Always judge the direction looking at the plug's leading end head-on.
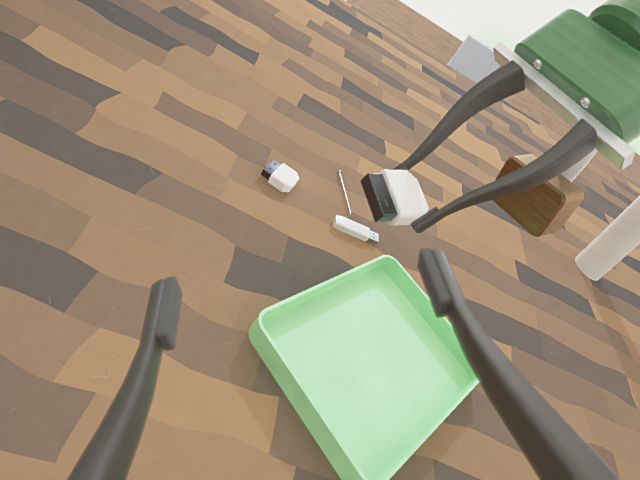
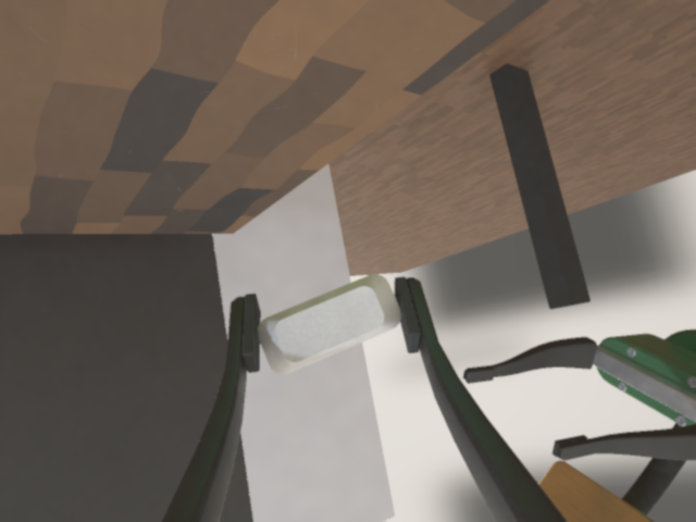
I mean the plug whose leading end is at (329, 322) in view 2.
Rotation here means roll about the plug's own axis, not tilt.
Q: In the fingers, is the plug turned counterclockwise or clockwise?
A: clockwise

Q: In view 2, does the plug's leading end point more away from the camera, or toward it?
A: away
